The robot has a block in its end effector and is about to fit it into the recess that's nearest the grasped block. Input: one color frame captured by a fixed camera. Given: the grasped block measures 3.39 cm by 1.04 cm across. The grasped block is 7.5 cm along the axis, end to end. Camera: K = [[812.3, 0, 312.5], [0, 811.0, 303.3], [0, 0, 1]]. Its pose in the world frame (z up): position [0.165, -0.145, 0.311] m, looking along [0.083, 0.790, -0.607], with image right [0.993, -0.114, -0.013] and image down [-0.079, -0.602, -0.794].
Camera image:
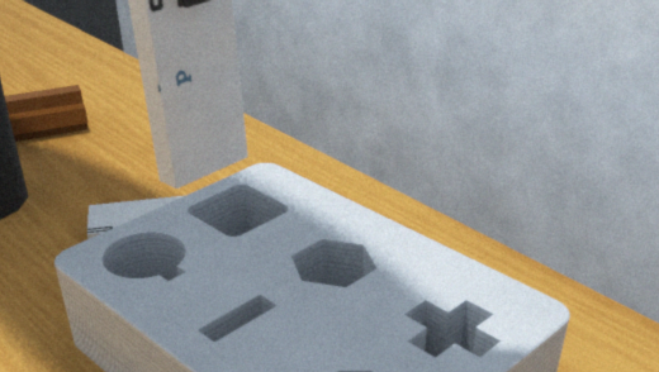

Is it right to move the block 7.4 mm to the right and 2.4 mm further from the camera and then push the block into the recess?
No. Tilt the block's back end 2.2° nearer to the camera, pivoting on its bottom. Then make that move, and guide it straight in.

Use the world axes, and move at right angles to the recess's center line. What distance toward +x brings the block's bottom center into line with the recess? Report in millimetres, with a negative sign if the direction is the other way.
+7.4

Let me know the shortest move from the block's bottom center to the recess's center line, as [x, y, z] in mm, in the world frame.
[7.4, 2.6, 0.0]

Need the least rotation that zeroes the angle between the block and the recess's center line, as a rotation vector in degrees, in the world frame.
[2, 2, 0]

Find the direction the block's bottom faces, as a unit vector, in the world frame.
[0.03, -0.04, -1.00]

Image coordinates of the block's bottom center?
(204, 168)

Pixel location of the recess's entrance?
(238, 317)

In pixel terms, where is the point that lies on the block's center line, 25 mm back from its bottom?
(195, 103)

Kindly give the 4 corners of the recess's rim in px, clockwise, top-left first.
(197, 330), (259, 294), (277, 305), (214, 342)

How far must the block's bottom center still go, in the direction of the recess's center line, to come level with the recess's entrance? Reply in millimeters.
72.4 mm

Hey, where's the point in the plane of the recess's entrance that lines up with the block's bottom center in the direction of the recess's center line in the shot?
(220, 322)

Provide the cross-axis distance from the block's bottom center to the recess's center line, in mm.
7.8
